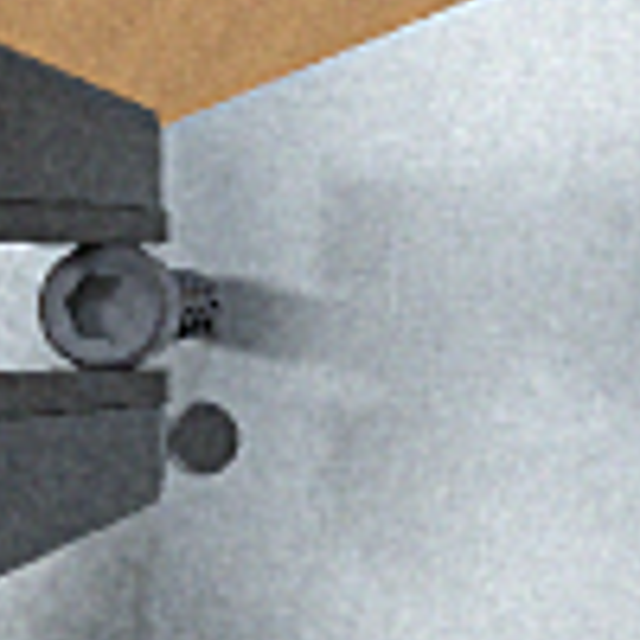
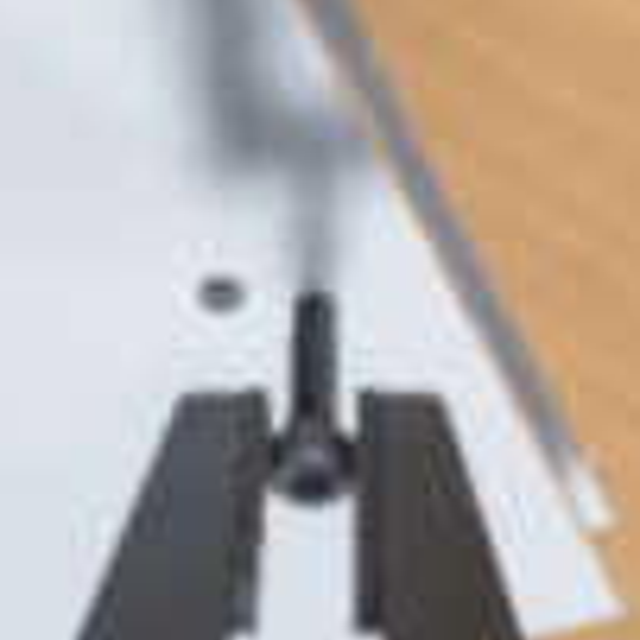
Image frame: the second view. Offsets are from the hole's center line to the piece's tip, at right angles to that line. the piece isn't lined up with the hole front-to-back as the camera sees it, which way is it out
forward, toward the camera
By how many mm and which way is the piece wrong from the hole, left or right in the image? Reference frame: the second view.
7.4 mm right
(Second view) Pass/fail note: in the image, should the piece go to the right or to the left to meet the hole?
To the left
